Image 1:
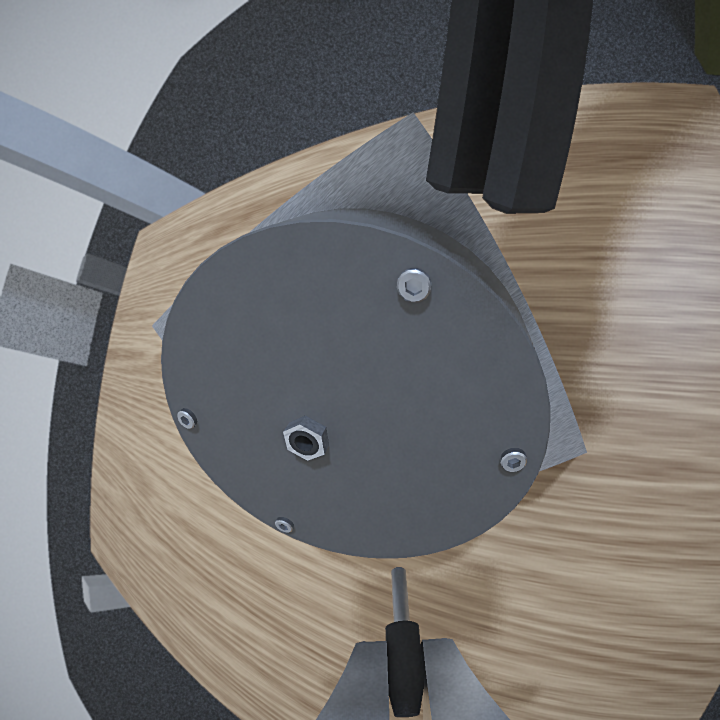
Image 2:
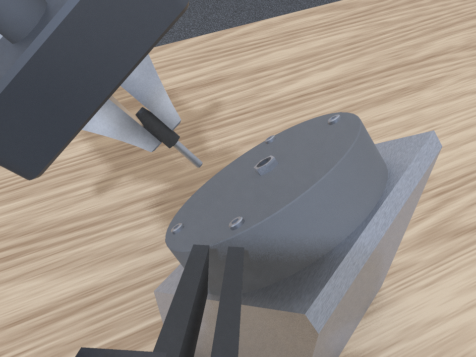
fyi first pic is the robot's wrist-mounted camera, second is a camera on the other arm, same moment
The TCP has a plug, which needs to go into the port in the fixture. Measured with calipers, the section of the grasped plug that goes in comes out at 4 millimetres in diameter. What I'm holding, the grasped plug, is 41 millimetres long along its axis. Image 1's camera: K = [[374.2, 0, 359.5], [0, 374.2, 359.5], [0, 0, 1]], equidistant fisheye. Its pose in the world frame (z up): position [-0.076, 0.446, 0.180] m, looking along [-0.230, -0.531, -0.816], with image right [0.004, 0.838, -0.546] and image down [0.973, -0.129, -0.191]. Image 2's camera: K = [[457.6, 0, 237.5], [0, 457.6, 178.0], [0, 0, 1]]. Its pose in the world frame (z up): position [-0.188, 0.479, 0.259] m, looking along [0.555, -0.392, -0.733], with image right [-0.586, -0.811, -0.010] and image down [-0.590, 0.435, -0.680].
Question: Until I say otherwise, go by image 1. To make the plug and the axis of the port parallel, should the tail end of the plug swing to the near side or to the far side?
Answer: far side
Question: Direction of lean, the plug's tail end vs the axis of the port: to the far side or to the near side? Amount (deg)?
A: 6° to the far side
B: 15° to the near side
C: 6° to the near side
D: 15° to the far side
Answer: C
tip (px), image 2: (200, 165)
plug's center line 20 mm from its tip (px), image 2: (171, 139)
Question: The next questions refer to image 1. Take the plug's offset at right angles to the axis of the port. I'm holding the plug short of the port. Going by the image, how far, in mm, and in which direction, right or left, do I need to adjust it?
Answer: 32.7 mm, left
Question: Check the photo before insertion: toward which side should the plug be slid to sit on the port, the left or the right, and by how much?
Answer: The left, 32.7 mm
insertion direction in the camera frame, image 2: [0.54, 0.80, 0.27]
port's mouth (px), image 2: (263, 162)
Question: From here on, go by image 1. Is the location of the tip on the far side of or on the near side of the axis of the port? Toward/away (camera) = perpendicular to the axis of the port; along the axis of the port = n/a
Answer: far side
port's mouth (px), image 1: (303, 443)
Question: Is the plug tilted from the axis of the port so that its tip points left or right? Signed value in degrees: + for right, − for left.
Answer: -12
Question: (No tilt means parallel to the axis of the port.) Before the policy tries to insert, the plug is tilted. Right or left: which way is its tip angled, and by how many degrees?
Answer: Left, 12 degrees
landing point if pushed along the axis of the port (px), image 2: (209, 177)
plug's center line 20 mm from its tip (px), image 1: (402, 634)
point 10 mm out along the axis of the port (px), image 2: (251, 143)
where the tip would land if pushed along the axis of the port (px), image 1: (403, 547)
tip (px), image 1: (398, 569)
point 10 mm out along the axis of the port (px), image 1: (287, 472)
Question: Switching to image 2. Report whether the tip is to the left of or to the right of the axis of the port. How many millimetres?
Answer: 25.9 mm left
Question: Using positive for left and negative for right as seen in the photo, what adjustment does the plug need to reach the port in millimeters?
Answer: -25.9 mm
